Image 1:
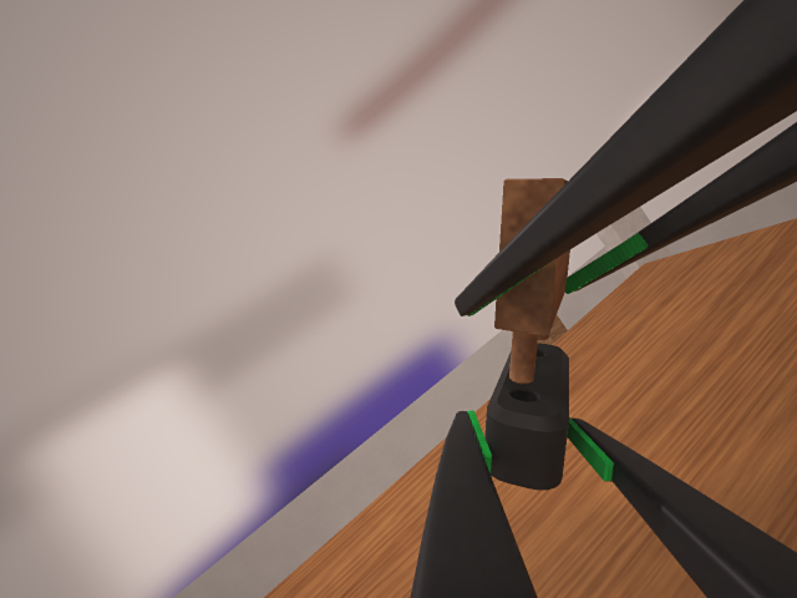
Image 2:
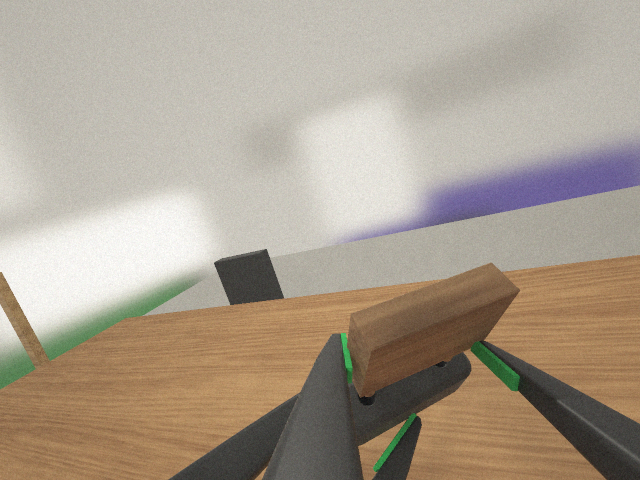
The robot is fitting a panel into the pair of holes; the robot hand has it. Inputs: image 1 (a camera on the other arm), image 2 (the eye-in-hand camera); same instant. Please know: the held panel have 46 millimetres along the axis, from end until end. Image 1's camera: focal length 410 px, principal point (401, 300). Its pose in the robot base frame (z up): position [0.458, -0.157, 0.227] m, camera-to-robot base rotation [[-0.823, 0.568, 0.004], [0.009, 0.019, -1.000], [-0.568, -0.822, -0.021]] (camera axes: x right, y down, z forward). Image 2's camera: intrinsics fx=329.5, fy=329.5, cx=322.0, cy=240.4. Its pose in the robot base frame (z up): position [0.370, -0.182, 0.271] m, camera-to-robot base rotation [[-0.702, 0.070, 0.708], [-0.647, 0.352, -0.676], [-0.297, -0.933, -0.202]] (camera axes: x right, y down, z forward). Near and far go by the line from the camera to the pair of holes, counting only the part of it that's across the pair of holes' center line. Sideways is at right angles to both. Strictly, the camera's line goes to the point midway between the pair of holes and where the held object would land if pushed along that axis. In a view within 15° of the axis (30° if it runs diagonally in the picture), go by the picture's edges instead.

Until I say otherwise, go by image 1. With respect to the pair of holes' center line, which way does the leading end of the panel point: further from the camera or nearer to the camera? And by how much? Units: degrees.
2° further
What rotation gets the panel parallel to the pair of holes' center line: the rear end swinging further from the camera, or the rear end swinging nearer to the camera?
further
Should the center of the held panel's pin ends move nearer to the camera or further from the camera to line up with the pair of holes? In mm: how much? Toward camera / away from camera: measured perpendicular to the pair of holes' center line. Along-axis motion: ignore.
0 mm
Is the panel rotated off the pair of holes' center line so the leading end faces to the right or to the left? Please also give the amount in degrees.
0°
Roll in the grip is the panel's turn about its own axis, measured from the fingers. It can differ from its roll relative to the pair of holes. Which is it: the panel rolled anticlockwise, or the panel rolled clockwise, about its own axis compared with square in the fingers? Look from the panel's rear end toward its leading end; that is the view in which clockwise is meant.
anticlockwise
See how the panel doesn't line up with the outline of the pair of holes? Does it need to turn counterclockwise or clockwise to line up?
counterclockwise
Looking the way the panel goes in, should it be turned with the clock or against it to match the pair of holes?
Against it
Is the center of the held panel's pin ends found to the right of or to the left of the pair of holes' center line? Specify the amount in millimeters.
0 mm
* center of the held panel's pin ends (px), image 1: (531, 356)
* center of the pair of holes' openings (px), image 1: (530, 370)
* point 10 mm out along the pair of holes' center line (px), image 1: (533, 335)
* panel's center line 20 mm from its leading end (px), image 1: (538, 284)
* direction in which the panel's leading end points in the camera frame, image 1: [-0.01, 0.97, 0.25]
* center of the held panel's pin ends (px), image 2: (407, 371)
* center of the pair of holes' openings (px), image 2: (404, 376)
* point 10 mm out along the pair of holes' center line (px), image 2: (410, 364)
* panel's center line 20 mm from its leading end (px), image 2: (418, 345)
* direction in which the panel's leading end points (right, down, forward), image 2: [-0.01, 0.70, 0.71]
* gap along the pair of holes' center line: 4 mm
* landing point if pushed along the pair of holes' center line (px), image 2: (404, 376)
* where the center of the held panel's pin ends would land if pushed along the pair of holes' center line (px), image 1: (530, 370)
